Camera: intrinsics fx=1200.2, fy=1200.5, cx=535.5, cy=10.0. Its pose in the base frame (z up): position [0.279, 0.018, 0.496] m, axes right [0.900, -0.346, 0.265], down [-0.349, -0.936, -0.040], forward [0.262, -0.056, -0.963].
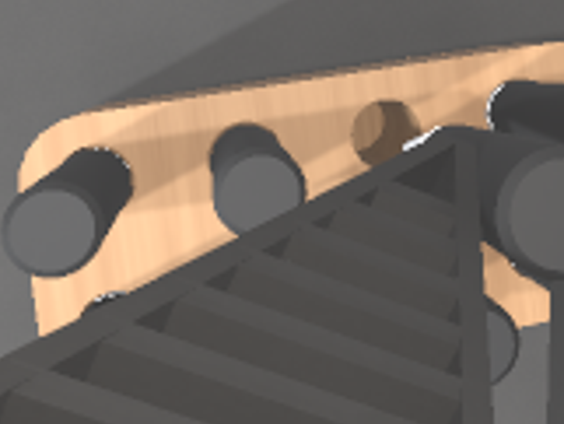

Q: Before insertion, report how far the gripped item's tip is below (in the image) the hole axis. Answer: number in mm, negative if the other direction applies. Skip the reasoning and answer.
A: 2
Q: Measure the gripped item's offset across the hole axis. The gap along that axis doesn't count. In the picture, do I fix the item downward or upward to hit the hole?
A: Fix it upward in the picture.
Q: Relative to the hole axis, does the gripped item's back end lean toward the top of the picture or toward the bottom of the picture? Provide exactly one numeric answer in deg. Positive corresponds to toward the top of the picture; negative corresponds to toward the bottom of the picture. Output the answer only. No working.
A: 1
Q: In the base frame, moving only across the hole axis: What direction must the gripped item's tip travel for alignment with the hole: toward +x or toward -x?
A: -x
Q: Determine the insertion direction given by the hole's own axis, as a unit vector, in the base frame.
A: [0.00, 0.00, -1.00]
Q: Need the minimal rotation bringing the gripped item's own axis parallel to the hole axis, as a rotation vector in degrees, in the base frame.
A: [2, 2, 0]
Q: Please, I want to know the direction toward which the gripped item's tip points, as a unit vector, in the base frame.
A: [0.03, -0.03, -1.00]
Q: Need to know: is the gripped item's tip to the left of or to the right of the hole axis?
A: Right
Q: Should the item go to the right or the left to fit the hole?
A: It should go to the left.
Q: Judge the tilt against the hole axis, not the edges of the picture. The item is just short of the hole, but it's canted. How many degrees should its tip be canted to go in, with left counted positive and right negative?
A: +2°
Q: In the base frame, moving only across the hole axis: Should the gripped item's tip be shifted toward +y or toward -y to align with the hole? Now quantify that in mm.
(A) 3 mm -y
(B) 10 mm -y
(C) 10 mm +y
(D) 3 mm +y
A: D
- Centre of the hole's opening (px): x=386, y=134
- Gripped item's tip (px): x=409, y=148
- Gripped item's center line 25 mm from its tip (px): x=431, y=157
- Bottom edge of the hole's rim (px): x=386, y=170
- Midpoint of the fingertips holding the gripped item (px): x=514, y=190
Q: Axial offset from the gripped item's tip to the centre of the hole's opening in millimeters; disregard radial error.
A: Can't tell exactly when looking along the axis: about 0 to 10 mm. A look from the side would help.
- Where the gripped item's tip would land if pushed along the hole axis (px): x=403, y=145
